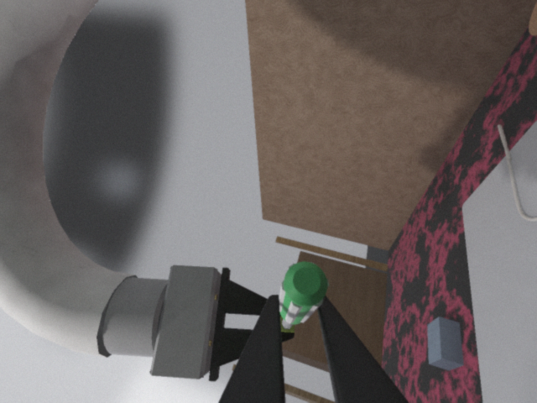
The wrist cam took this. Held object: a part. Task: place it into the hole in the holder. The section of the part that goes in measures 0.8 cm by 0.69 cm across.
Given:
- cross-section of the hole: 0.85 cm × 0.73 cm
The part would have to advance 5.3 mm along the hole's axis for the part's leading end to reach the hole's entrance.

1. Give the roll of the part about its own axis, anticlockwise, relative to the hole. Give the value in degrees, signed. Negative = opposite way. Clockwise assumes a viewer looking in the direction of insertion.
0.0

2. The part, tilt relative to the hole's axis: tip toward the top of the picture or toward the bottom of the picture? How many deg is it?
Down, 5.1 degrees

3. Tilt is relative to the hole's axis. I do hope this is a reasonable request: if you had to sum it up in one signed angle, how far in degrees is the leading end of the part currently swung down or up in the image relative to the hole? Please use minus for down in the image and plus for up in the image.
-5.1°

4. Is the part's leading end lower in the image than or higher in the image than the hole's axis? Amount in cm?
Higher, 0.01 cm
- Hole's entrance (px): (286, 324)
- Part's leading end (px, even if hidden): (286, 324)
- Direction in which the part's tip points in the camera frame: [0.01, 0.49, 0.87]
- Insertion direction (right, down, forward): [0.06, 0.41, 0.91]
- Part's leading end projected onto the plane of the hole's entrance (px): (286, 324)
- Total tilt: 5.8 degrees
